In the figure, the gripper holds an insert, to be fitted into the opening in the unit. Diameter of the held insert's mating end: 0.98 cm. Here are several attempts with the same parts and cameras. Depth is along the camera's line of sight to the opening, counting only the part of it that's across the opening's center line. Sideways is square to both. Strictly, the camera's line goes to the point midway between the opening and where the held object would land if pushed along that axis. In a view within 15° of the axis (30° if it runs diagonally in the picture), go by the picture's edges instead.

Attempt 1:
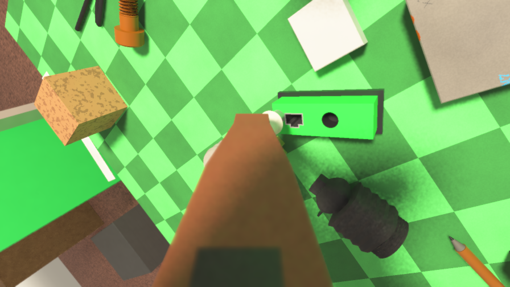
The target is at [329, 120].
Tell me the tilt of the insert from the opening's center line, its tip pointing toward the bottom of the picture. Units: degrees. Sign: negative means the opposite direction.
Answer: 1
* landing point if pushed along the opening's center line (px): [283, 112]
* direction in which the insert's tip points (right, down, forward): [0.45, -0.40, 0.80]

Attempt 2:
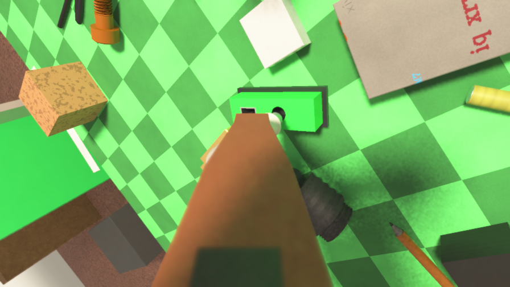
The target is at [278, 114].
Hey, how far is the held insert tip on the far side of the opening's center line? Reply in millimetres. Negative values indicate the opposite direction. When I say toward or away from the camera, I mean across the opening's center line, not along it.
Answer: -1.4
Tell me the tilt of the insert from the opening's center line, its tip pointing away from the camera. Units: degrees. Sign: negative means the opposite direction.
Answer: 6
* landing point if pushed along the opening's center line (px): [281, 114]
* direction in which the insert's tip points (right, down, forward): [0.40, -0.38, 0.83]

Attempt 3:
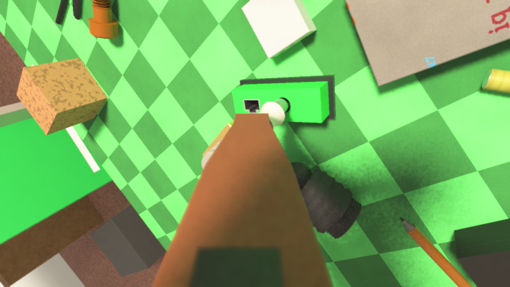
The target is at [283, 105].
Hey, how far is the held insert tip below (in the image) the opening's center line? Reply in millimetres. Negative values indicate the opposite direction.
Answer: -2.4
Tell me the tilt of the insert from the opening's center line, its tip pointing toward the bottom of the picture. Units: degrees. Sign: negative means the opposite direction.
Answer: -8
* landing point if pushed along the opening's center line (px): [285, 102]
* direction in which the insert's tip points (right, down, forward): [0.49, -0.52, 0.70]

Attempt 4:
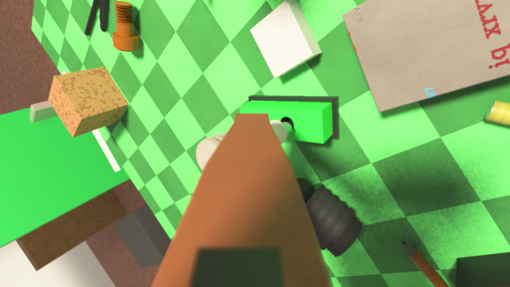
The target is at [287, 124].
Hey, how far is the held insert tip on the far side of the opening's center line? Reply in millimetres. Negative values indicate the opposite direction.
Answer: -2.2
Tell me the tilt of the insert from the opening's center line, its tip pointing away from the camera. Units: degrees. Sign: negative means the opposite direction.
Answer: 5
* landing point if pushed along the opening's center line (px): [290, 125]
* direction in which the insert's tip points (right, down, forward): [0.58, -0.23, 0.78]

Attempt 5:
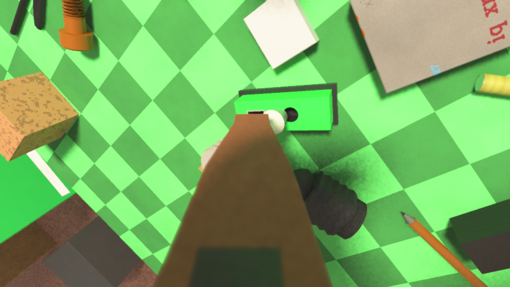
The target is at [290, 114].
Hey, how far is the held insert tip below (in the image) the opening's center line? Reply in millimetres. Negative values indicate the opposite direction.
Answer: -1.0
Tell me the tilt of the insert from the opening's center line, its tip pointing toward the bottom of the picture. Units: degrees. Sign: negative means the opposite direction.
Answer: 0
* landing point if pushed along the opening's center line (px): [283, 112]
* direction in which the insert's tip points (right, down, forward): [0.49, -0.41, 0.77]

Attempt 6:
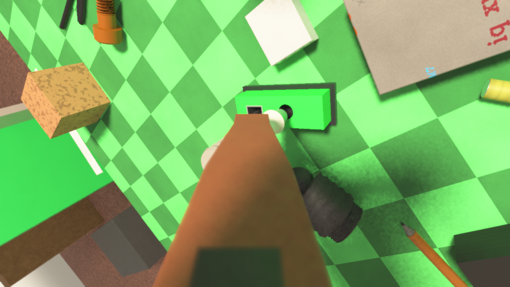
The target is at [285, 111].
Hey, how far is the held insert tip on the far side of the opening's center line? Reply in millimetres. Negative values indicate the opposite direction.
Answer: 0.0
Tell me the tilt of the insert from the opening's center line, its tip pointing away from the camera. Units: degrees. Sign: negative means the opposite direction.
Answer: 0
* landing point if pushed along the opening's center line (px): [285, 111]
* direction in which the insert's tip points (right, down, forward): [0.49, -0.41, 0.77]
